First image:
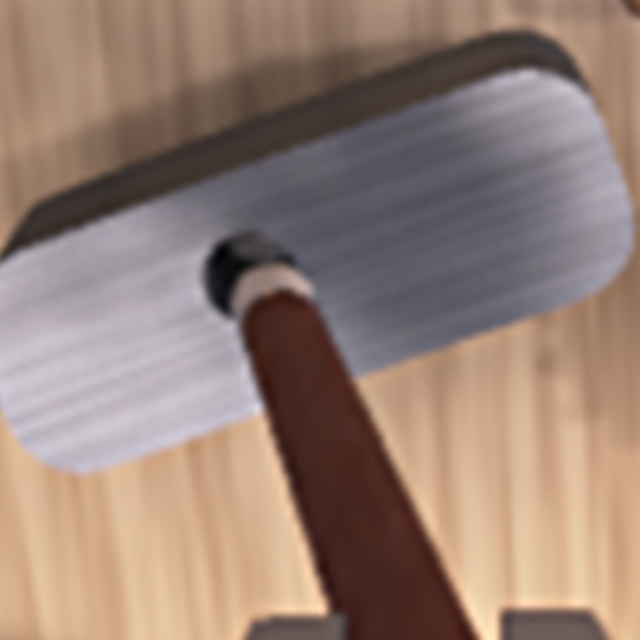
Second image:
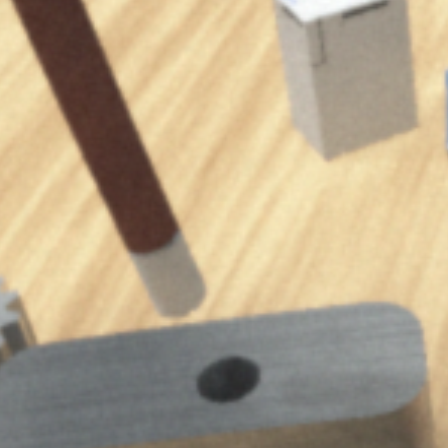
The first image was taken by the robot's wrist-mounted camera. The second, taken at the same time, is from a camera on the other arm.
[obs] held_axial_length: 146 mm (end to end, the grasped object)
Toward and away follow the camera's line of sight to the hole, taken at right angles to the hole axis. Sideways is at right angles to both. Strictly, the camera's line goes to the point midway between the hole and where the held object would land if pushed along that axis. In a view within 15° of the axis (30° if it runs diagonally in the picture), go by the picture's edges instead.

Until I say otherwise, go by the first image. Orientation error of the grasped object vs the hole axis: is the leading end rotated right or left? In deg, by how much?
Left, 7°
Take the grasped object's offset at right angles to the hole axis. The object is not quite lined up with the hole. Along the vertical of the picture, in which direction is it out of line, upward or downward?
Upward
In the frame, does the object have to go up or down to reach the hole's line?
It has to go down in the frame.
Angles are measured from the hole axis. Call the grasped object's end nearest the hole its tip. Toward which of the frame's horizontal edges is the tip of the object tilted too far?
Toward the bottom edge
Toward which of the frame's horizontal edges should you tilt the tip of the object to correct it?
Toward the top edge
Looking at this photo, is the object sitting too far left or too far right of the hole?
It's sitting too far right.
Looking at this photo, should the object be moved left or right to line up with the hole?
It should be moved left.
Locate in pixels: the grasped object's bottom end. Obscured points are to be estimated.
(271, 303)
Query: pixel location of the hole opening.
(249, 277)
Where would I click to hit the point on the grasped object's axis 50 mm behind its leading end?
(314, 408)
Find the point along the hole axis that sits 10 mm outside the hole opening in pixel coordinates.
(244, 299)
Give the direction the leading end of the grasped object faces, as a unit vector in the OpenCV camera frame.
[-0.15, -0.35, 0.93]
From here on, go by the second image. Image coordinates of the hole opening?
(228, 379)
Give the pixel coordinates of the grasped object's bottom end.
(183, 303)
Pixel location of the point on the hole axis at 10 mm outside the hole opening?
(217, 336)
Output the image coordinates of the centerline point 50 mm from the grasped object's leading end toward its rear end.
(66, 45)
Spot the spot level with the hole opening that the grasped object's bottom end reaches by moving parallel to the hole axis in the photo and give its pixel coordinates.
(206, 383)
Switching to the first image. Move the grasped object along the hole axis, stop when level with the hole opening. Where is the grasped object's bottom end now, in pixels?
(279, 263)
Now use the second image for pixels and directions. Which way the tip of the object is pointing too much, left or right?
It points too much to the right.
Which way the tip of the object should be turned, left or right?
It should be turned to the left.
